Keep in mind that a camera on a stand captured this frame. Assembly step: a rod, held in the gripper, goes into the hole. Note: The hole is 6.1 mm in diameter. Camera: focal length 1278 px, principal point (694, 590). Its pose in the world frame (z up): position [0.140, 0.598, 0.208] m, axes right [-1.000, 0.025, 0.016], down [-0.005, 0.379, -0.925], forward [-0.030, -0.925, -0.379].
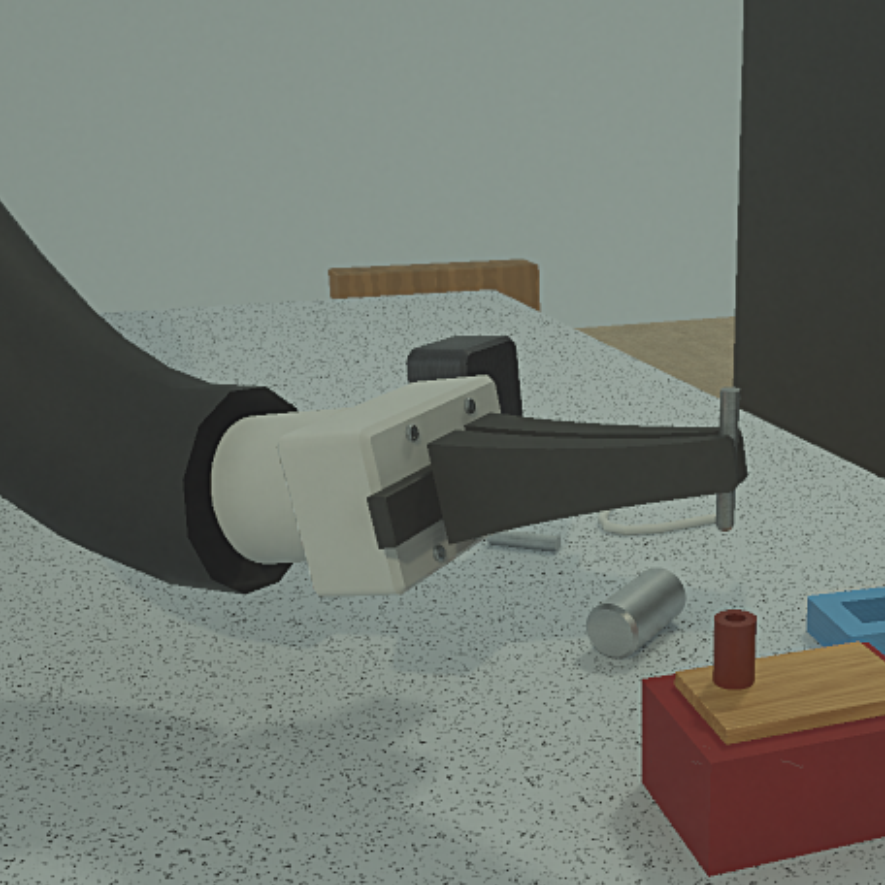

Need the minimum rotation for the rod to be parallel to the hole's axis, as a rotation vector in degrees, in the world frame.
[0, 1, 0]
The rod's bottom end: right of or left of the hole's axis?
left
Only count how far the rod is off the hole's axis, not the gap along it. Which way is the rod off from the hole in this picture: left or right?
left
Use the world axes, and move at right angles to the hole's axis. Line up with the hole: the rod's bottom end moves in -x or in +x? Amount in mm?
-x, 3.7 mm
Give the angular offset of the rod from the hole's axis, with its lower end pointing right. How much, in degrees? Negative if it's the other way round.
-1
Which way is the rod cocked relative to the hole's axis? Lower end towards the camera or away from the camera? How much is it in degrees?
0°
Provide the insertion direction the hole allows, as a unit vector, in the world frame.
[0.00, 0.00, -1.00]
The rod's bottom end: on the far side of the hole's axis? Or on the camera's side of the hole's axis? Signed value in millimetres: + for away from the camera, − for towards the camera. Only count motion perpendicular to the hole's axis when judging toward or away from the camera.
1.5
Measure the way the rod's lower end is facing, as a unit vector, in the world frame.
[0.01, -0.01, -1.00]
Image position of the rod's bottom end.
(724, 531)
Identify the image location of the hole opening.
(735, 617)
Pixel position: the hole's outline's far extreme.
(735, 613)
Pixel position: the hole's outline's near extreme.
(735, 622)
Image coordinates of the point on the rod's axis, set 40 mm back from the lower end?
(730, 392)
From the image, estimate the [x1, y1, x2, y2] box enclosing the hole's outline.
[724, 613, 746, 622]
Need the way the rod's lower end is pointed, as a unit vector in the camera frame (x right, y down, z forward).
[-0.03, 0.92, 0.38]
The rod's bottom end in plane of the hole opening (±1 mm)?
no
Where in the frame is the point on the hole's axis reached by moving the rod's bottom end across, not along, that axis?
(738, 533)
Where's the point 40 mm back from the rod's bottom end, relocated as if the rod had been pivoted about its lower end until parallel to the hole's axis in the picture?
(728, 391)
